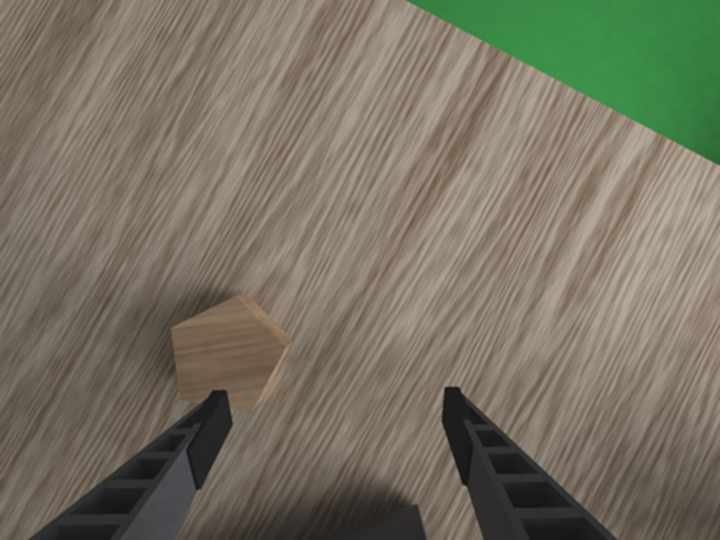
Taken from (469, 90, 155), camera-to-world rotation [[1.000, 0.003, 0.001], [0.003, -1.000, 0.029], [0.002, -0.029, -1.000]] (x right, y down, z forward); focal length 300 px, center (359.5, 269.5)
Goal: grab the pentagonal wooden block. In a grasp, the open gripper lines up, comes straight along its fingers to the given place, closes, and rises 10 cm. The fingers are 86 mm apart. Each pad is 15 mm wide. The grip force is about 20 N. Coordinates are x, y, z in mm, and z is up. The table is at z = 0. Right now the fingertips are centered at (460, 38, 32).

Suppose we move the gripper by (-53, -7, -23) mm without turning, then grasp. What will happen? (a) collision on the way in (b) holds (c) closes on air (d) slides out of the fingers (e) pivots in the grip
b
